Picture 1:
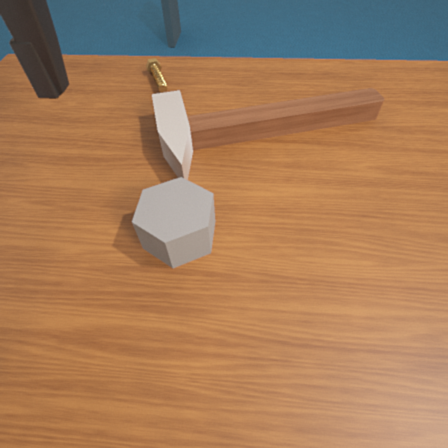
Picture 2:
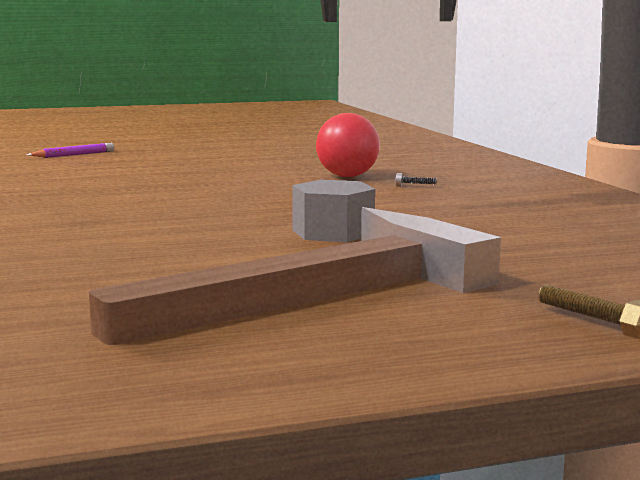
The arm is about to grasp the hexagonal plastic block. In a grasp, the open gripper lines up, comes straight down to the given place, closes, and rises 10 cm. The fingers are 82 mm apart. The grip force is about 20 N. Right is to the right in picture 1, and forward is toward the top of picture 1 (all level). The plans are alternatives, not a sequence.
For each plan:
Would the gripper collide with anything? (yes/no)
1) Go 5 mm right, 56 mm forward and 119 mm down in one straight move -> yes
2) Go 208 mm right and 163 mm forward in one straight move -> no
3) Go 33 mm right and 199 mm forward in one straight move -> no
